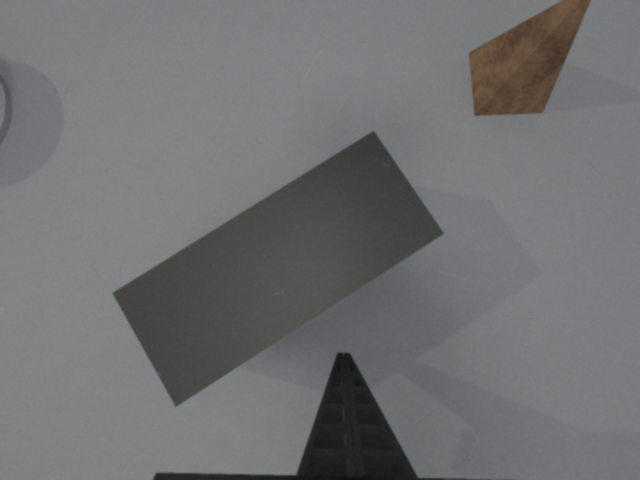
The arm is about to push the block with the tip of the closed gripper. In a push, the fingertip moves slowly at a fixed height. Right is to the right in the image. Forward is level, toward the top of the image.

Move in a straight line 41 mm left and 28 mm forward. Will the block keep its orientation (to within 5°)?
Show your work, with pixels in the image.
The push goes from (343, 358) to (264, 303).
In the image, it goes mostly left.
The center of mass is at (287, 266).
The push's line passes below the center of mass.
Pushing left, below the center of mass, turns it clockwise.
Answer: No
